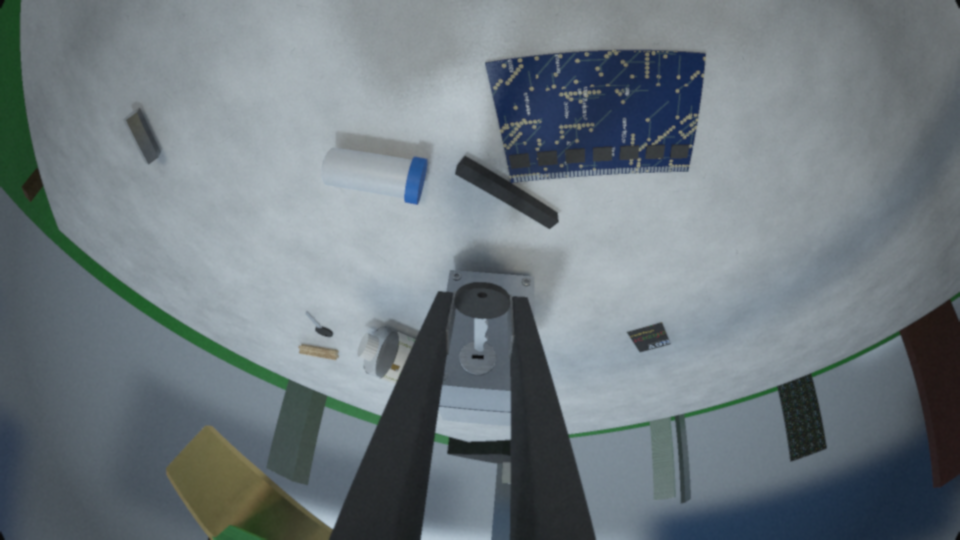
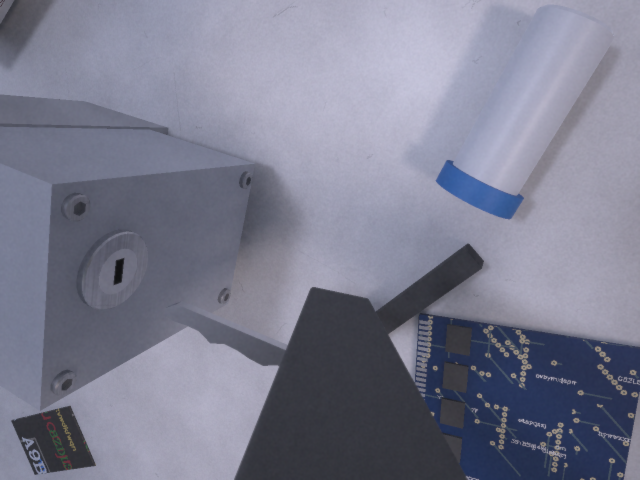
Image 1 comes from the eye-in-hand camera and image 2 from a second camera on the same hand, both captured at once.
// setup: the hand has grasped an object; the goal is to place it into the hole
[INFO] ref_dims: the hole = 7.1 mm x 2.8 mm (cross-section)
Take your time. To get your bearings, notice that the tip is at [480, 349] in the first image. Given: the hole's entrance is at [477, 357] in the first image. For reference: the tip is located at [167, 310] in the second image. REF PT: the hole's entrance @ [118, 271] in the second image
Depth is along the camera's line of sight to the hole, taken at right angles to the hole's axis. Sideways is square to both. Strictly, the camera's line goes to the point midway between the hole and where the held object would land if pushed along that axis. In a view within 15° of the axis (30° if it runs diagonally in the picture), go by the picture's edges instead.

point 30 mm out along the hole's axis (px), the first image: [478, 333]
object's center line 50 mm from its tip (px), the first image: [482, 293]
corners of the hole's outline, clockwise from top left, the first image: [471, 354], [484, 355], [483, 359], [471, 358]
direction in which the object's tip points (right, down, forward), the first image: [-0.01, 0.63, 0.77]
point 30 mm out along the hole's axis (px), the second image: [215, 316]
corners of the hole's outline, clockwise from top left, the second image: [115, 260], [124, 257], [121, 282], [113, 285]
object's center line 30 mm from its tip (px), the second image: [280, 358]
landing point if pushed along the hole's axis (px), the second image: [106, 281]
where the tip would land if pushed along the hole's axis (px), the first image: [479, 363]

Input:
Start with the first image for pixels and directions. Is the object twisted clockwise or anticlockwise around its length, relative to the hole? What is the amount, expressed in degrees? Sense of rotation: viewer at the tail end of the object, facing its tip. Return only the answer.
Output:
anticlockwise, 1°

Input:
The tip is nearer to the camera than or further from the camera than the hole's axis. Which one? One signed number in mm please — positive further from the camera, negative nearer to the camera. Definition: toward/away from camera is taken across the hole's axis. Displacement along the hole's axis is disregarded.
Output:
-3.8

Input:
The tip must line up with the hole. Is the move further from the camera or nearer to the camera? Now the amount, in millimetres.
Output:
further, 3.8 mm

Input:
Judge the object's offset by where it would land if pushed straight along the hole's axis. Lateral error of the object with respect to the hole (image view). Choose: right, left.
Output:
Right

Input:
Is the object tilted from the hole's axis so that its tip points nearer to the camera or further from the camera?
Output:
nearer

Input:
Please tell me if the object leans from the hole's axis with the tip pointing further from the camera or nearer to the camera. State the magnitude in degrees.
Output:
nearer, 2°

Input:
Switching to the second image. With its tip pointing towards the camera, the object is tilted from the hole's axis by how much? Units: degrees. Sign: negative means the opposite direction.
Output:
1
